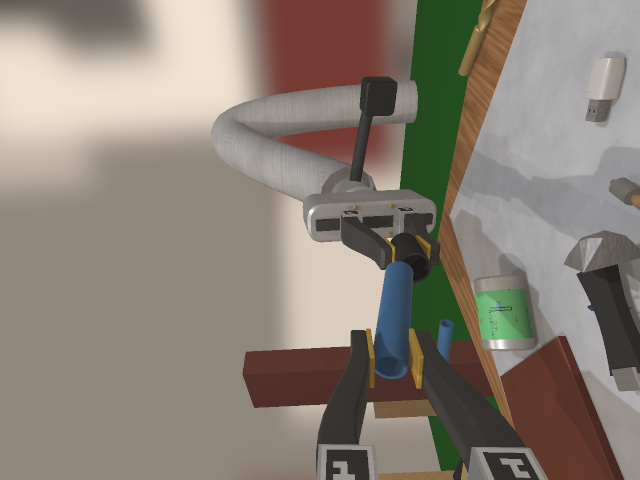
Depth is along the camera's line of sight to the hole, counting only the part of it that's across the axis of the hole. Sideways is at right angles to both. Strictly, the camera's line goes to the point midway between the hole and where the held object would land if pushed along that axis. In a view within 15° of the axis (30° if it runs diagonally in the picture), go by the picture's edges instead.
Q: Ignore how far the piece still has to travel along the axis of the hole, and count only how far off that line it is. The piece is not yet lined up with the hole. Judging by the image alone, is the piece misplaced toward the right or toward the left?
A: Toward the left
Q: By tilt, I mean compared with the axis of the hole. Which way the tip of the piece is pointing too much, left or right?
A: It points too much to the right.
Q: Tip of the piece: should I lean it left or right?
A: Left.
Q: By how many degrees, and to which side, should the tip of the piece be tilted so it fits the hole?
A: 16° to the left
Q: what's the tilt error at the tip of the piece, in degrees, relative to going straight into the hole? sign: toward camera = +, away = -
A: +7°
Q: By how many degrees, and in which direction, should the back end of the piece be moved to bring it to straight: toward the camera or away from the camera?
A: 7°, toward the camera
